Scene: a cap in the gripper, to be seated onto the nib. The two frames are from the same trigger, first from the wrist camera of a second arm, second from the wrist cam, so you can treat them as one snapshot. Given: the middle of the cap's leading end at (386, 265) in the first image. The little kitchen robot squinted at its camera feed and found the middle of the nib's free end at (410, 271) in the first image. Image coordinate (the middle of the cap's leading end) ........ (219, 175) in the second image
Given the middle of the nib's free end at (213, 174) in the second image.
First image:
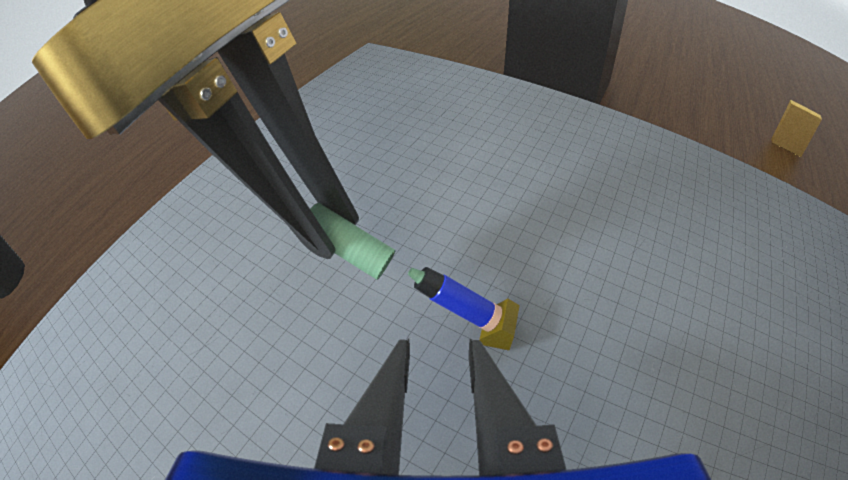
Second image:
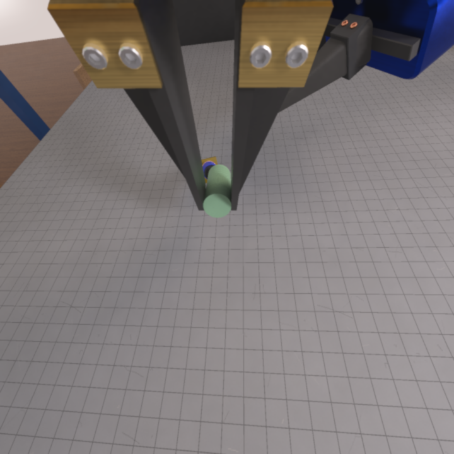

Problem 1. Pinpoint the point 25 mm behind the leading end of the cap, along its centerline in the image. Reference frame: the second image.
(218, 188)
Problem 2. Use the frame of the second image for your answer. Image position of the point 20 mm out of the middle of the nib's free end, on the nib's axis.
(215, 178)
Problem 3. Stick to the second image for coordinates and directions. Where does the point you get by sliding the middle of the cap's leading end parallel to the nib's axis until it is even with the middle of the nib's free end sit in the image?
(217, 173)
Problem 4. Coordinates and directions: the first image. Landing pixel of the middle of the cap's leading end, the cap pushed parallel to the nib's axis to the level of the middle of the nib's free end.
(408, 277)
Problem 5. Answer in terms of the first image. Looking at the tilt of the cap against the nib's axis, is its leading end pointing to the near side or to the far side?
Near side
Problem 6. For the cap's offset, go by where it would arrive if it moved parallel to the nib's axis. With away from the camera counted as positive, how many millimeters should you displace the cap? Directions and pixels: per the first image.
3.1 mm
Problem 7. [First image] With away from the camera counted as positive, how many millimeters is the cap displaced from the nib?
-3.1 mm
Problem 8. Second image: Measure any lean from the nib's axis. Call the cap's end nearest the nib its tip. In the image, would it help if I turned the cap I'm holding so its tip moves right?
No
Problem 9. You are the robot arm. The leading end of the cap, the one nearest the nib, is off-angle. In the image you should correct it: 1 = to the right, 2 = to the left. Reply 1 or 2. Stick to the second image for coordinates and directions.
2
